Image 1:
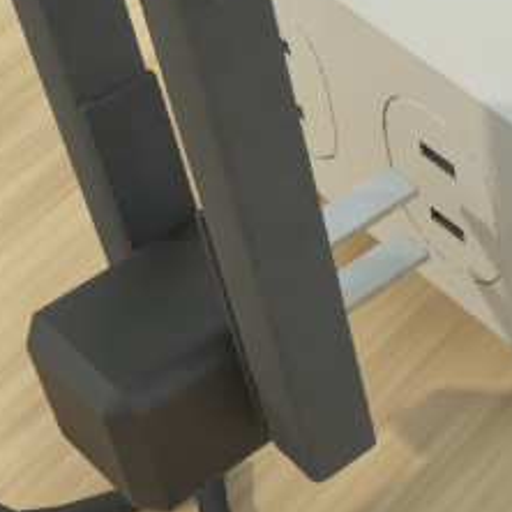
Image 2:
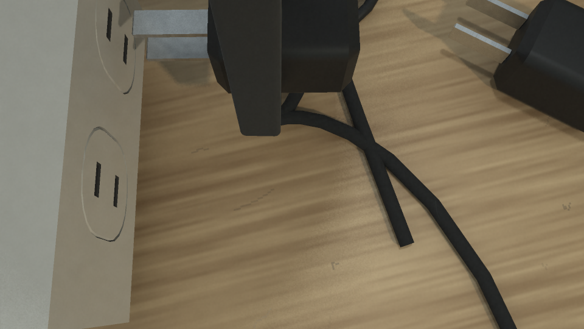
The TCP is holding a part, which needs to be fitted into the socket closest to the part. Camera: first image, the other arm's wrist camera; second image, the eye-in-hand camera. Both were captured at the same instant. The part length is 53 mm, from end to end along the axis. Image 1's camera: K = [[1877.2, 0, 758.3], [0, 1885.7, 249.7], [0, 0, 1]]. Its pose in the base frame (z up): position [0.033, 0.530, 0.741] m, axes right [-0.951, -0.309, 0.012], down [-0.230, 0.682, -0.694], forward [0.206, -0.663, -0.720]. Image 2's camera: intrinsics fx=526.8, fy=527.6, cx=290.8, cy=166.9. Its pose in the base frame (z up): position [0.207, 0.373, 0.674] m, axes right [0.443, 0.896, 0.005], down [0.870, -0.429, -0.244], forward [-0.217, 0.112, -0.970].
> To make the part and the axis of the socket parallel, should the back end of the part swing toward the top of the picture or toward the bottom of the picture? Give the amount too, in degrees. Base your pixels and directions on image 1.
0°

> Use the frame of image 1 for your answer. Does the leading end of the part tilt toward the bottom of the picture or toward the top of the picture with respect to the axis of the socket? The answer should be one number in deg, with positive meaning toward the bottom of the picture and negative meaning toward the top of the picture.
0
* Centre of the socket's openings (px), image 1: (442, 192)
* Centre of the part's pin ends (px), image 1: (411, 212)
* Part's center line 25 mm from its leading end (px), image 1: (264, 307)
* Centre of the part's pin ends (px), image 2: (140, 37)
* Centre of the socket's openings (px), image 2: (117, 37)
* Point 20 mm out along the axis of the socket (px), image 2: (198, 36)
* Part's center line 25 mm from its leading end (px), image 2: (241, 35)
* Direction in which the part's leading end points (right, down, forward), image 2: [-1.00, 0.01, -0.01]
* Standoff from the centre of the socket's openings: 0.56 cm
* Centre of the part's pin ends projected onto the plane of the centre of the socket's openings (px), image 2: (117, 37)
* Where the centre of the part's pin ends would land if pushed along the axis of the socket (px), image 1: (442, 191)

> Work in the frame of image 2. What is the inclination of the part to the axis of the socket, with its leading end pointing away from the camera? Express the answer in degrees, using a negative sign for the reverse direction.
0
